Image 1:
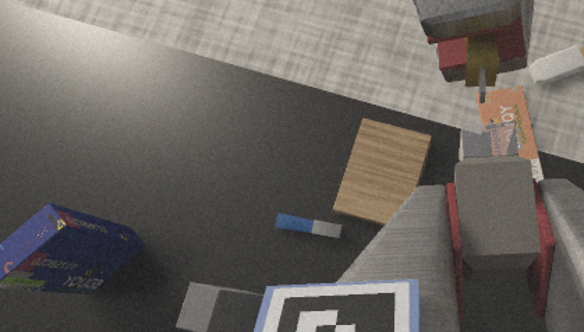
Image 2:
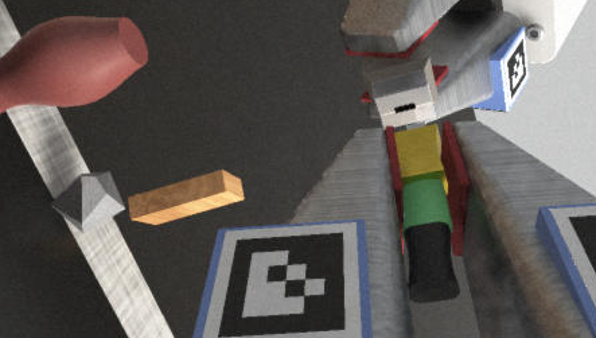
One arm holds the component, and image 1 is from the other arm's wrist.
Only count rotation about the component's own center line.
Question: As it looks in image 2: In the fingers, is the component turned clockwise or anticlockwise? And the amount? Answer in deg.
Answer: 12° anticlockwise

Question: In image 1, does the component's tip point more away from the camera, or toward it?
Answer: Toward

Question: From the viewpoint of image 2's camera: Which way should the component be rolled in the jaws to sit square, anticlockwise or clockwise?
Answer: Clockwise

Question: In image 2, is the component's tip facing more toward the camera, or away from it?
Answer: Away

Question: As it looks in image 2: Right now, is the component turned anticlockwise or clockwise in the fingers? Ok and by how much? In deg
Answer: 12° anticlockwise
